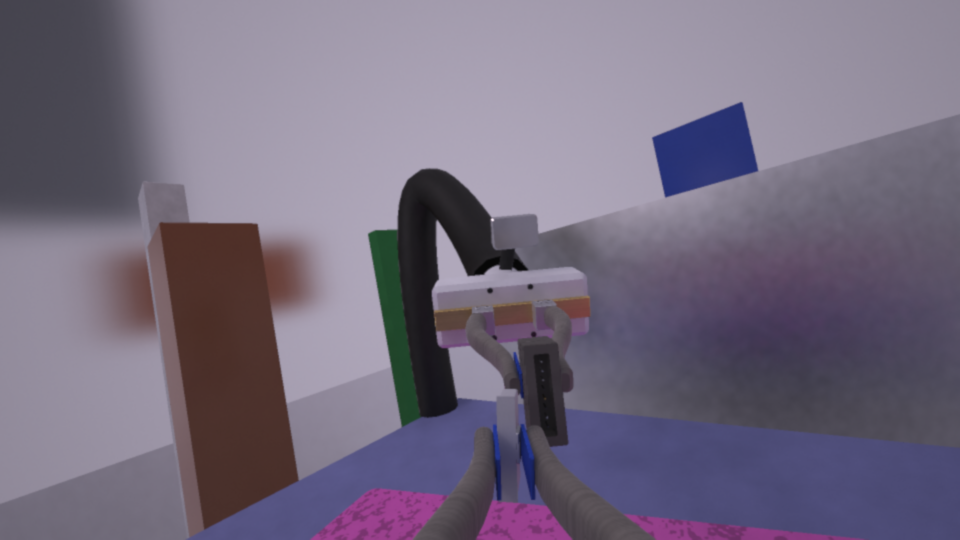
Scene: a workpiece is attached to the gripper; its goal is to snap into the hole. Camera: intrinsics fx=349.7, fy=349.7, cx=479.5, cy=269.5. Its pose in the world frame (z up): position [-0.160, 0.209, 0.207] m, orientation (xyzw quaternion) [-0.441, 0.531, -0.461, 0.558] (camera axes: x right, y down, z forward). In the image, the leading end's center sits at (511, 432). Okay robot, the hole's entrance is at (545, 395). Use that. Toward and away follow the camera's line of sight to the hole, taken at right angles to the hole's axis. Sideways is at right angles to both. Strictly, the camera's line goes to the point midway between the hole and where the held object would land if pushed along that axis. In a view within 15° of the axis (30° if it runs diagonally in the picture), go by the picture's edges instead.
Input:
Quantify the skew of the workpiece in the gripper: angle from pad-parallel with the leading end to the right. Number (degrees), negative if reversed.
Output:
10

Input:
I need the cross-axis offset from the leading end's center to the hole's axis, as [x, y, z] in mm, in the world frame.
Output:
[0.3, -18.4, 11.4]

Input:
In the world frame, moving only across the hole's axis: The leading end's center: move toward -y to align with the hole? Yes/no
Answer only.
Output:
yes

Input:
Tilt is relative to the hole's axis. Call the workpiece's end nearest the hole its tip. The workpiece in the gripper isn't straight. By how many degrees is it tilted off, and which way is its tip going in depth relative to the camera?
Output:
8°, tip away from the camera

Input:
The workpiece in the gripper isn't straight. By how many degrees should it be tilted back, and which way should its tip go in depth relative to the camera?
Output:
8°, tip toward the camera

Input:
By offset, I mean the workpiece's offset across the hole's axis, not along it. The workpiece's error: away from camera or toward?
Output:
Away from the camera.

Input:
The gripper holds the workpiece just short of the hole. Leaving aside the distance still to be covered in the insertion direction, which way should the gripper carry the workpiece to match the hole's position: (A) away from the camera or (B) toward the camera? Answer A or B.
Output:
B

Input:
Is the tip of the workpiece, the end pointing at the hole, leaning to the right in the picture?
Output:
Yes

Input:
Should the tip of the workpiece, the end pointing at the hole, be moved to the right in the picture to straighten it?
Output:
No

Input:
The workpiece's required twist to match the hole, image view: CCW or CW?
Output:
CCW

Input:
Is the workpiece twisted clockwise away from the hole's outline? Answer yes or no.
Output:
Yes

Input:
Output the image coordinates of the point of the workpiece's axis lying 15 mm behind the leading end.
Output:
(508, 444)

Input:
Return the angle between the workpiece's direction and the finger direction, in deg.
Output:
13°

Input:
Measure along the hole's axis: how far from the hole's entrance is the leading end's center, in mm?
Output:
4.8 mm

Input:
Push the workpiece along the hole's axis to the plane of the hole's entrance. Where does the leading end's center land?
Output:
(510, 428)

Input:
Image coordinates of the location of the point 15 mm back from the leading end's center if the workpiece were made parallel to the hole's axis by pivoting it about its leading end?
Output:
(514, 447)
